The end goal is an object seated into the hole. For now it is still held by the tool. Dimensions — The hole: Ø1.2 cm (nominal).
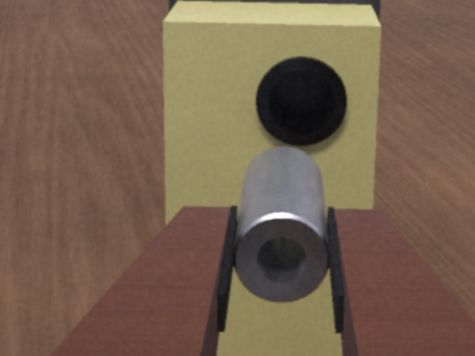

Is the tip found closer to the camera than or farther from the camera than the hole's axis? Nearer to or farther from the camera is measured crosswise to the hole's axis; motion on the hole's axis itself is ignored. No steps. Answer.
farther
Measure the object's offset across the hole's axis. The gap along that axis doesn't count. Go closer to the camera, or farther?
Closer.
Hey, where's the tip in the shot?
(283, 184)
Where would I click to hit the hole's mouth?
(301, 102)
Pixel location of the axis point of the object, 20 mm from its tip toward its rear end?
(281, 242)
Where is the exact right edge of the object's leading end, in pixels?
(322, 184)
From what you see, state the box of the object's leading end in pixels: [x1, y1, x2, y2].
[243, 146, 322, 220]
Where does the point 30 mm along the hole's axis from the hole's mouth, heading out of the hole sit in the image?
(303, 160)
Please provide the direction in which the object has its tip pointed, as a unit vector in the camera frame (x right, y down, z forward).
[-0.01, -0.23, 0.97]
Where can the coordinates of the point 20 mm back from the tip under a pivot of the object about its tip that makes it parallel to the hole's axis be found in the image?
(281, 243)
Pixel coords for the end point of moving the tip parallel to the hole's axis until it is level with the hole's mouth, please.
(284, 119)
